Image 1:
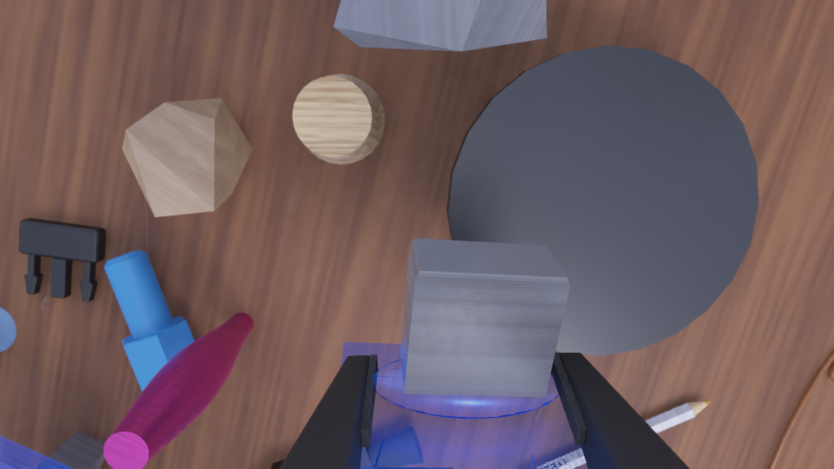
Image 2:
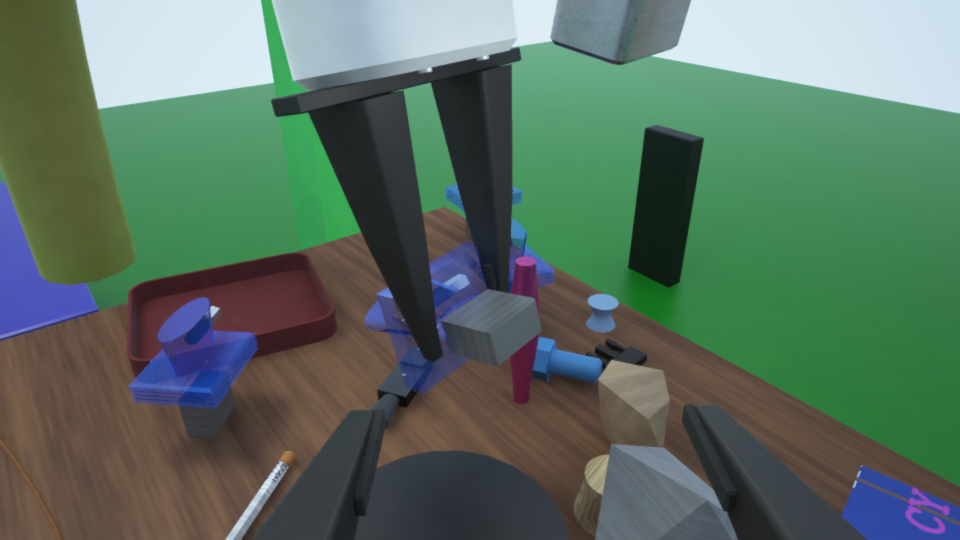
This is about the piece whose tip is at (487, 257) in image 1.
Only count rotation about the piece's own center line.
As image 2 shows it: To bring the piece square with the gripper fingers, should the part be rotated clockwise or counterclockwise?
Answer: Clockwise
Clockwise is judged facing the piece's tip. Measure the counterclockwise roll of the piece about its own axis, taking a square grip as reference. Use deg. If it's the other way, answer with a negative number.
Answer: +4
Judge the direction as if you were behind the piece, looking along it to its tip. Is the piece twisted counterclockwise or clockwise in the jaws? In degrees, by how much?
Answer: Clockwise, 4 degrees
